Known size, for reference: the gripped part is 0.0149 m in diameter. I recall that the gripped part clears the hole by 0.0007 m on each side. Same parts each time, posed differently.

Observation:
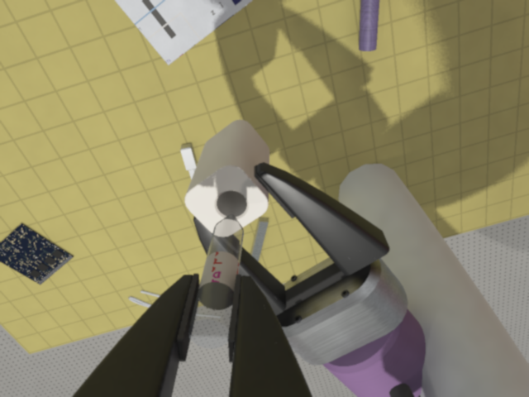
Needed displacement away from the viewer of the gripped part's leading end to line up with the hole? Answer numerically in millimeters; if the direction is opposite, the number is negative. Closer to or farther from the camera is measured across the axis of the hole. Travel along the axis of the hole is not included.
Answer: -2

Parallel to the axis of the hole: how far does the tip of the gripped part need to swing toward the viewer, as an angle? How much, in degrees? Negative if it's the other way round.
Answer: -1.3

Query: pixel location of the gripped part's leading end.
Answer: [231, 217]

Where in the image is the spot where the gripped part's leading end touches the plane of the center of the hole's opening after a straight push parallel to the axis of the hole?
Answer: [233, 208]

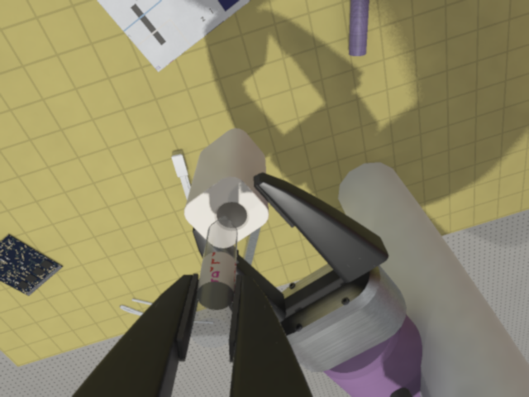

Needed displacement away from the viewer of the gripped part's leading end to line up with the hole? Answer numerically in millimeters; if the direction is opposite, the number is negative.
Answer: 1

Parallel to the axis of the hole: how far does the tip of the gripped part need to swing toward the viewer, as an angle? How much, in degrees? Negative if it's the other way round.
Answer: 0.0

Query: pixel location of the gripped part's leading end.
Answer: [224, 218]

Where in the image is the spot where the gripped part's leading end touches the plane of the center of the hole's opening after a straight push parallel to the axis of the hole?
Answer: [224, 214]

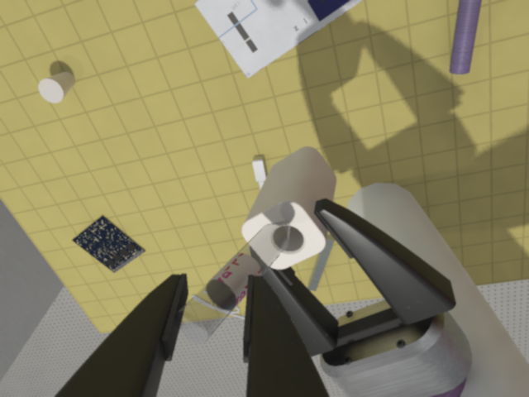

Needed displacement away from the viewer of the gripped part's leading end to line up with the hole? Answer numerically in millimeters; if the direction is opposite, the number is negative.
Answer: 11

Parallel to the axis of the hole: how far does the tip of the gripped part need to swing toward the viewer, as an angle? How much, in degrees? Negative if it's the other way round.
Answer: -4.7

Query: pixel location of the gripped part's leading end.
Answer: [287, 223]

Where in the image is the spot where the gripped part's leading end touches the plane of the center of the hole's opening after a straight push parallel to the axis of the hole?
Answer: [287, 221]

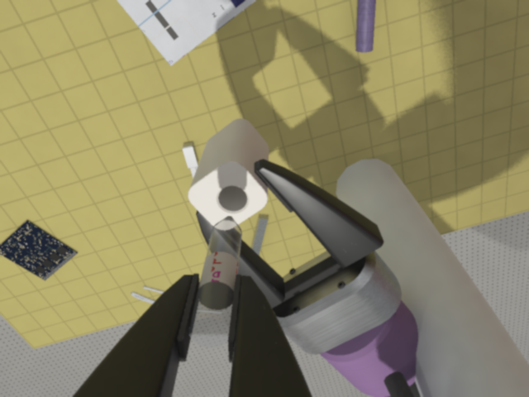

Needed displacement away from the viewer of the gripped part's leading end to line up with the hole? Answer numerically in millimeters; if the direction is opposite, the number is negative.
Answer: 0

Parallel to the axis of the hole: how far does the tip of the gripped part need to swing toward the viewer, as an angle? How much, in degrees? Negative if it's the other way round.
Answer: 0.0

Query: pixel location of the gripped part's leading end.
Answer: [229, 218]

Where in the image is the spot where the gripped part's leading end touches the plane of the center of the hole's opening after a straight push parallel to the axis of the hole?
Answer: [232, 199]

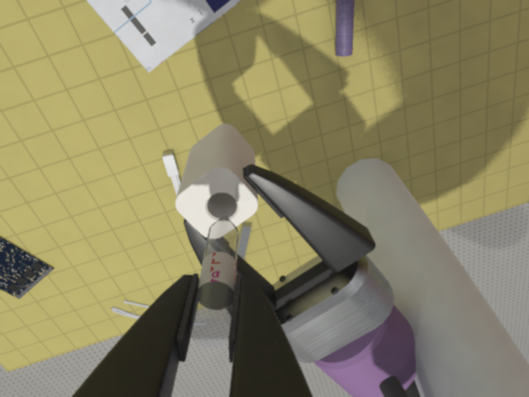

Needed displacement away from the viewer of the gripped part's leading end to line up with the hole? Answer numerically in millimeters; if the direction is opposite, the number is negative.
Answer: -1

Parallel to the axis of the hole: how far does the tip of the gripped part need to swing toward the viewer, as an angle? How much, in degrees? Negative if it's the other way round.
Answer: -1.1

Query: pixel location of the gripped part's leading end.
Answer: [225, 218]

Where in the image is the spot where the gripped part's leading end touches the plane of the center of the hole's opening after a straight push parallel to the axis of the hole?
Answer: [226, 208]

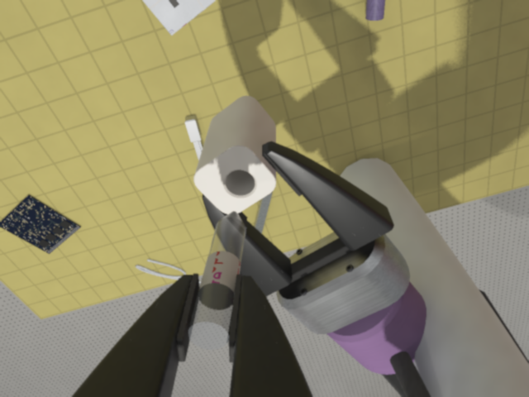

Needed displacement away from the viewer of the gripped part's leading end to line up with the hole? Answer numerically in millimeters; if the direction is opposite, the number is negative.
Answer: -7

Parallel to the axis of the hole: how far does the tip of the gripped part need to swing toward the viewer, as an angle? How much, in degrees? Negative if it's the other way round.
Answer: 1.2

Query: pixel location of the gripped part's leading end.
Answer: [234, 214]

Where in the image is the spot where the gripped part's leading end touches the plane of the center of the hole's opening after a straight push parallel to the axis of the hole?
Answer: [236, 194]

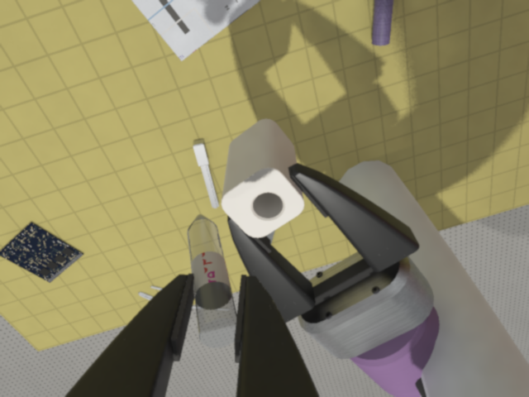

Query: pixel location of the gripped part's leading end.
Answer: [200, 217]

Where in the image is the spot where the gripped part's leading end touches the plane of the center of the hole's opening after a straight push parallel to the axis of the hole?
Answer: [202, 206]

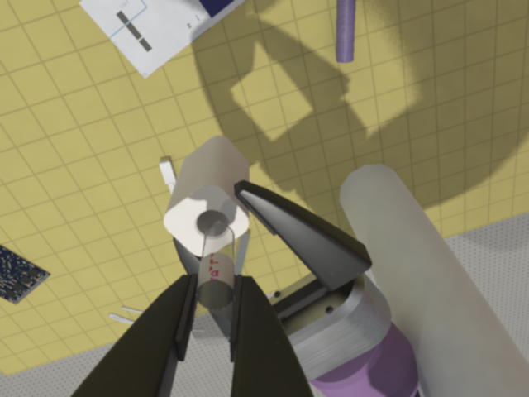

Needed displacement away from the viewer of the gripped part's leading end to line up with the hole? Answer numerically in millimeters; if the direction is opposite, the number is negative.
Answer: 2

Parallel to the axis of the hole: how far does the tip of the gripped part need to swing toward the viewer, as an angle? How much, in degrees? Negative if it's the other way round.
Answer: 2.5

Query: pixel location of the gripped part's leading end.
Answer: [220, 223]

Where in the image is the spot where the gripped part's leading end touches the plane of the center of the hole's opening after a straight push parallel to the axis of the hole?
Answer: [220, 223]
